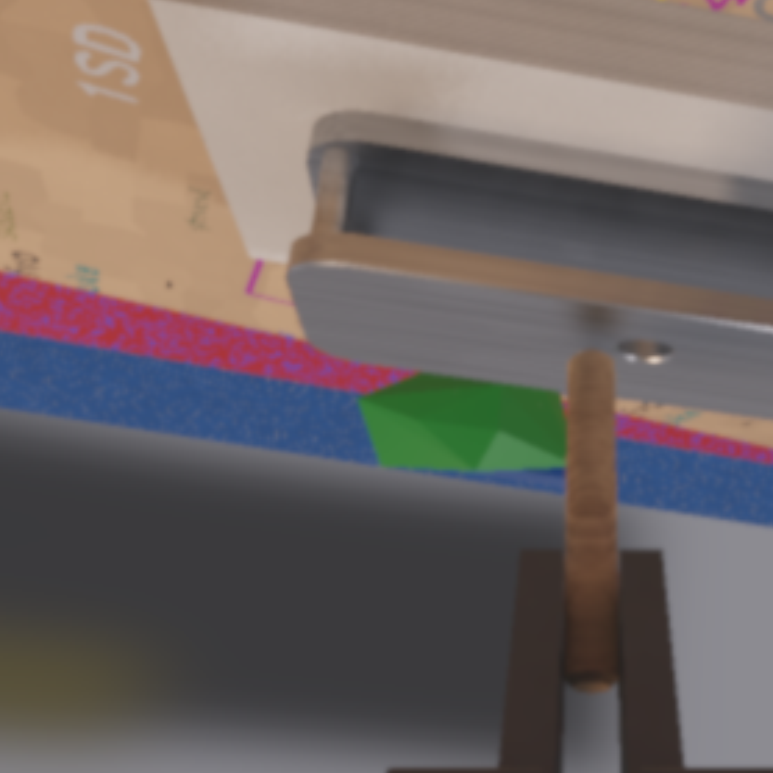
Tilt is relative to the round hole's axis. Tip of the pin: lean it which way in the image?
Right

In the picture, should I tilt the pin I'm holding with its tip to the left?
No

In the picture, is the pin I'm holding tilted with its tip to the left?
Yes

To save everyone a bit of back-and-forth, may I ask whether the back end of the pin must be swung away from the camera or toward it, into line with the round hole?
Away

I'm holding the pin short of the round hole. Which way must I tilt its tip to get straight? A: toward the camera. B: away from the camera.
A

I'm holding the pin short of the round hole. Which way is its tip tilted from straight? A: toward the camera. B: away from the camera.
B

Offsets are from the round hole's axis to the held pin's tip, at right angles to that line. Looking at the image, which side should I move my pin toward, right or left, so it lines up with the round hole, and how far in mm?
Right, 8.2 mm
